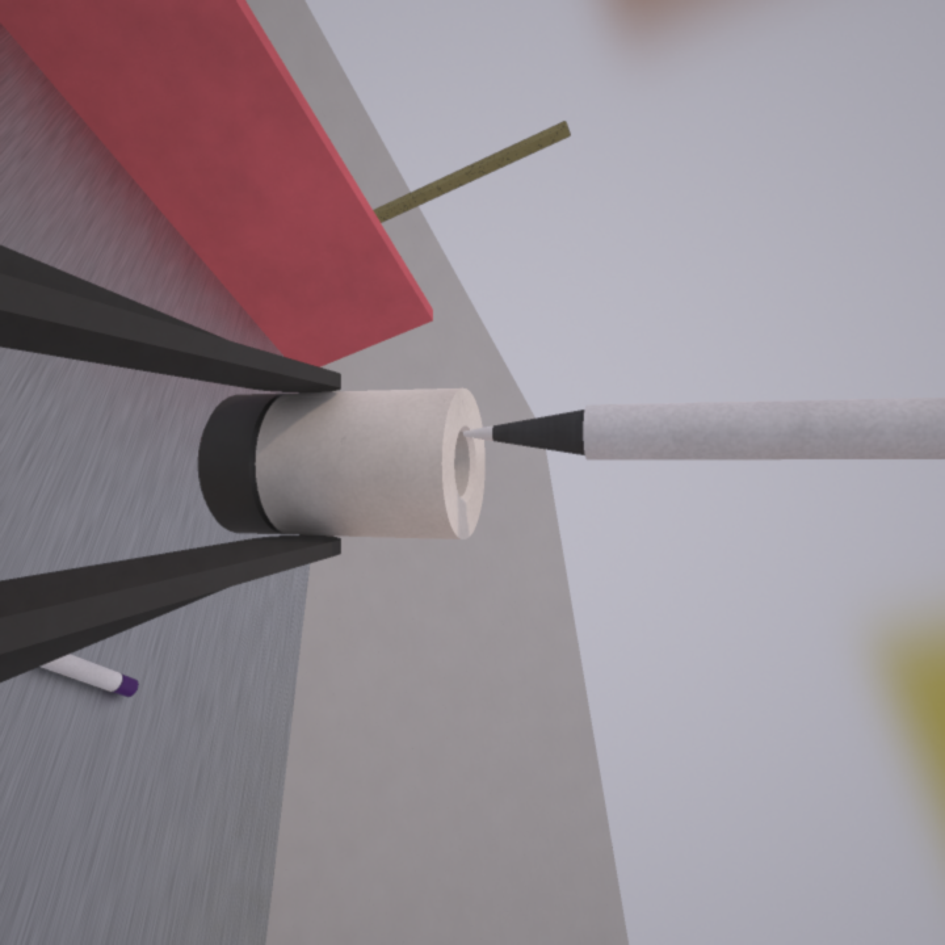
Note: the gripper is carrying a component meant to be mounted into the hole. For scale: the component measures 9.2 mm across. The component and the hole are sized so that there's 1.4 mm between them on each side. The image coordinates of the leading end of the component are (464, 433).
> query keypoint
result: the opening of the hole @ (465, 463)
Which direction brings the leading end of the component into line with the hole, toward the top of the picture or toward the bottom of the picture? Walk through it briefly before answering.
Leading end at (464, 433), hole at (465, 463)
Gap along the axis ≈ 1.3 mm
Pushed straight in, it lands at (457, 433)
Its miss has a component of 30.0 px toward the top of the picture
Scale that way ≈ 5.6 px/mm
Offset = 30.0 / 5.6 = 5.4 mm
So: down

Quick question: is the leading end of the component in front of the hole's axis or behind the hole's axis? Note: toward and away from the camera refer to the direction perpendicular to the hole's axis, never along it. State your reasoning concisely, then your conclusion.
Leading end at (464, 433), hole at (465, 463)
Gap along the axis ≈ 1.3 mm
Pushed straight in, it lands at (457, 433)
Its miss has a component of 8.2 px toward the viewer
Scale that way ≈ 1.61 px/mm
Offset = 8.2 / 1.61 = 5.1 mm
So: in front
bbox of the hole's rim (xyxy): [456, 431, 474, 496]
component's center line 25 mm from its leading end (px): (608, 432)
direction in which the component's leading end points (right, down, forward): [-0.97, 0.00, 0.26]
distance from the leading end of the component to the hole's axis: 7.4 mm
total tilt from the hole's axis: 0°
